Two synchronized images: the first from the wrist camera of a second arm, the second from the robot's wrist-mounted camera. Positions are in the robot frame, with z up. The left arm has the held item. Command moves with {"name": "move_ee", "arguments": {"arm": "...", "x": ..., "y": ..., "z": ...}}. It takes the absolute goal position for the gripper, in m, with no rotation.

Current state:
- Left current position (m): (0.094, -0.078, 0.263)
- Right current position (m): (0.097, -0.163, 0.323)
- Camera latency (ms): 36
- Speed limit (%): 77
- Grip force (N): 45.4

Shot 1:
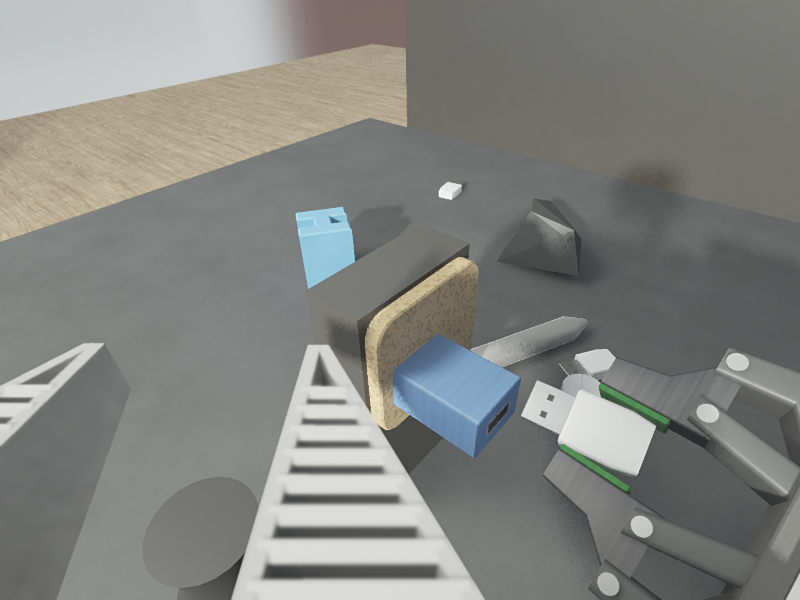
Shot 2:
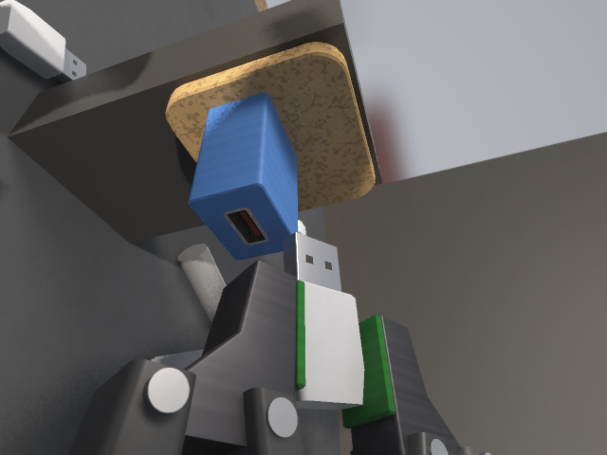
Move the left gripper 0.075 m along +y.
{"name": "move_ee", "arguments": {"arm": "left", "x": 0.094, "y": -0.003, "z": 0.263}}
